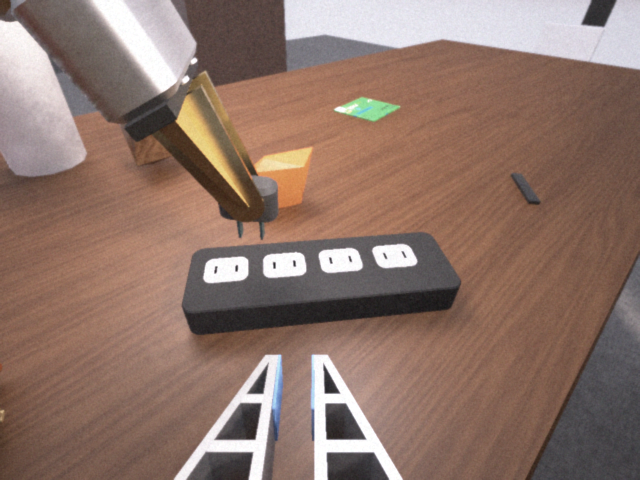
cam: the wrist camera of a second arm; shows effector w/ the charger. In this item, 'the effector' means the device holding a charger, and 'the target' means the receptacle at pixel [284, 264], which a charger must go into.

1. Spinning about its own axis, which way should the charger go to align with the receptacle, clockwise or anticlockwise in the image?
It should go anticlockwise.

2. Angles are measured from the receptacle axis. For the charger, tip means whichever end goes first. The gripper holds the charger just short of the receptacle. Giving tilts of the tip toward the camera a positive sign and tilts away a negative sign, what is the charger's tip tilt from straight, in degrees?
-5.4°

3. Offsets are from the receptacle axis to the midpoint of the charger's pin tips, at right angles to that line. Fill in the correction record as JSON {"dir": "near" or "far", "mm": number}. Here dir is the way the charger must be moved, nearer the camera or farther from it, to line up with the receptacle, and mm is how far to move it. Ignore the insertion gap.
{"dir": "near", "mm": 3.5}

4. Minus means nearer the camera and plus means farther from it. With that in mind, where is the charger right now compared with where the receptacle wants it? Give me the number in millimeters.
+3.5 mm

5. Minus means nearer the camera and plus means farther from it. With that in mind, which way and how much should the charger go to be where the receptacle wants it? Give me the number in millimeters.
-3.5 mm

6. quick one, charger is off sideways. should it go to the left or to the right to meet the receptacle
to the right

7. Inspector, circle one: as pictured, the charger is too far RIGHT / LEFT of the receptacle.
Left

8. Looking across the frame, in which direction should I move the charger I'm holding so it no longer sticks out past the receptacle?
To the right.

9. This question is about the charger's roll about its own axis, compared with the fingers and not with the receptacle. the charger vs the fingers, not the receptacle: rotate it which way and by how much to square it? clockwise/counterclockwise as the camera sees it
counterclockwise, 14.2°
